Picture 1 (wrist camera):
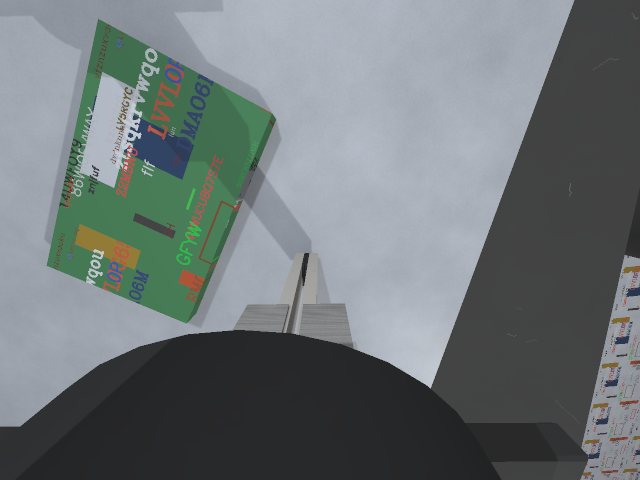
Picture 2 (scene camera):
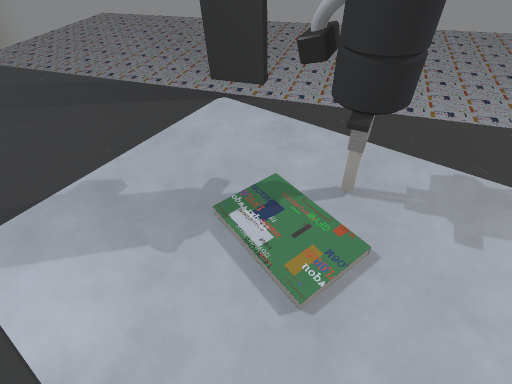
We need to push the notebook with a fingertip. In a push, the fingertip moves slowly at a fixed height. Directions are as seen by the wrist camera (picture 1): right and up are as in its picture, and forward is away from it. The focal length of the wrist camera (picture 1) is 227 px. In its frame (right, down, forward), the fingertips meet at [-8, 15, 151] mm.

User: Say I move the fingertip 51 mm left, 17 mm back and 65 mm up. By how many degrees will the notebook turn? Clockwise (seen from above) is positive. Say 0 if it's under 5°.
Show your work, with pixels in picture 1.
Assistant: The push goes from [307, 262] to [218, 155].
In picture 1, it goes mostly up.
The center of mass is at [157, 195].
The push's line passes right of the center of mass.
Pushing up, right of the center of mass, turns it counterclockwise.
Answer: -19
